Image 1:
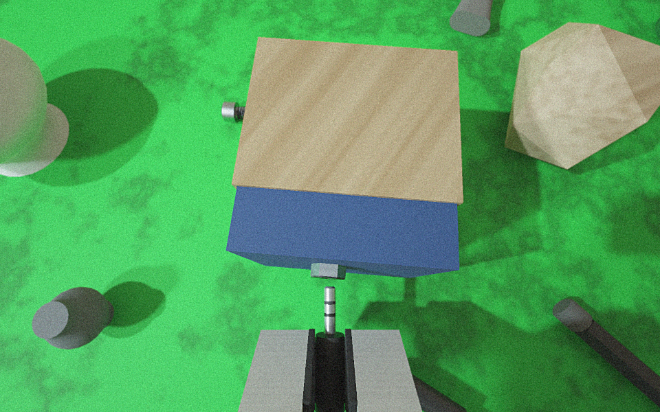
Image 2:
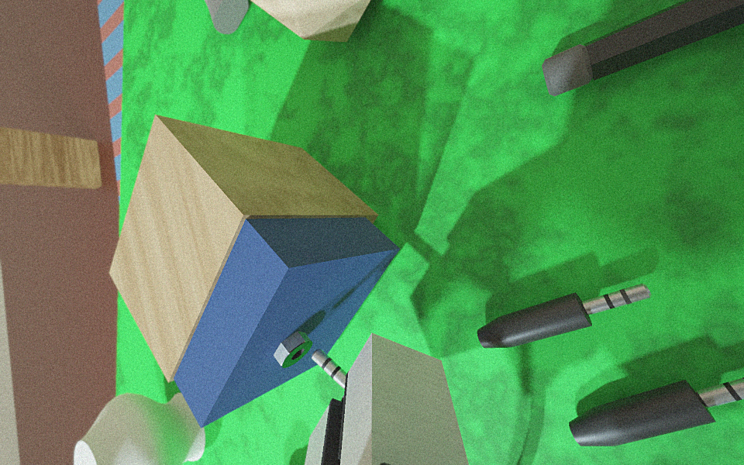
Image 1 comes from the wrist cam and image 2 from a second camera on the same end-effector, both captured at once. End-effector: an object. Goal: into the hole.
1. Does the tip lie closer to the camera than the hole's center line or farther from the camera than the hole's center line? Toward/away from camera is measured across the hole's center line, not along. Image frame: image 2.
Farther
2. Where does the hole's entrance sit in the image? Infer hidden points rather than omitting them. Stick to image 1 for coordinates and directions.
[327, 278]
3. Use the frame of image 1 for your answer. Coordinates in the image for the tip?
[330, 286]
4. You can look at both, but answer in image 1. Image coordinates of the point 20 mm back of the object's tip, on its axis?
[330, 355]
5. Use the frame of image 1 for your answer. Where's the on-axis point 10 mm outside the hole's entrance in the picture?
[324, 314]
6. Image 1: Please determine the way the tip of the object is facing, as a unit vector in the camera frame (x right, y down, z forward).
[0.00, -0.99, 0.17]
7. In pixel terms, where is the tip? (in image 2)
[315, 352]
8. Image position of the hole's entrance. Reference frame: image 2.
[297, 354]
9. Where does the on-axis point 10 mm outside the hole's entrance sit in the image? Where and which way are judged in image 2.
[320, 383]
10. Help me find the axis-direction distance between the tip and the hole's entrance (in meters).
0.0021
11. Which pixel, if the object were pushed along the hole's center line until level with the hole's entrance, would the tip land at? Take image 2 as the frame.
[310, 346]
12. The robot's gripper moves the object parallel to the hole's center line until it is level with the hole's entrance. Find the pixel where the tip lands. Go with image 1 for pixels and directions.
[330, 279]
